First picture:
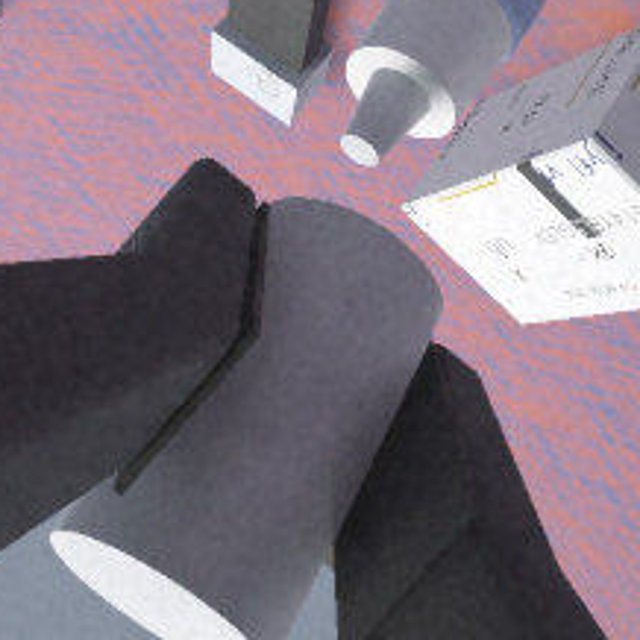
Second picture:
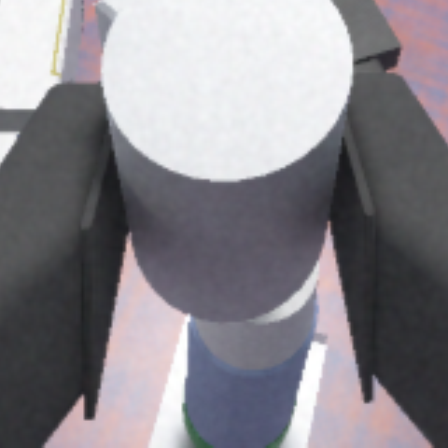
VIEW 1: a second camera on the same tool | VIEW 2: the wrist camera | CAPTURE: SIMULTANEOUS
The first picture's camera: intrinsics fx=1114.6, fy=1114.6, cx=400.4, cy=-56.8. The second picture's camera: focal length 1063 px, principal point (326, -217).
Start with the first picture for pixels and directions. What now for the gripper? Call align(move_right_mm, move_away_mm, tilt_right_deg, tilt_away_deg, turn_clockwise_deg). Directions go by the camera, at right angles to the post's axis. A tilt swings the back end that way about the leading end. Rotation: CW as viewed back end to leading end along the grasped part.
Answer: align(-5.1, 2.7, -3, 2, 0)
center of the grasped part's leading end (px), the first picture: (350, 264)
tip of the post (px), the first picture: (359, 150)
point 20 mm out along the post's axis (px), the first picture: (239, 320)
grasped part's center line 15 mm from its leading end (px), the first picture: (263, 418)
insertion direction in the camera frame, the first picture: [0.48, -0.60, 0.64]
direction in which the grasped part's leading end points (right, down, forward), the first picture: [0.42, -0.61, 0.67]
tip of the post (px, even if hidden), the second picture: (266, 229)
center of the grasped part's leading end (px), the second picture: (229, 219)
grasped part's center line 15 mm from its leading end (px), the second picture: (229, 147)
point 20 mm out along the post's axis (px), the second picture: (282, 132)
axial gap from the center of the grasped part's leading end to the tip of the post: 11.3 mm
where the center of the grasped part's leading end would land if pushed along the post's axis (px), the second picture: (224, 269)
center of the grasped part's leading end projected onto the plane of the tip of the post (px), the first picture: (411, 170)
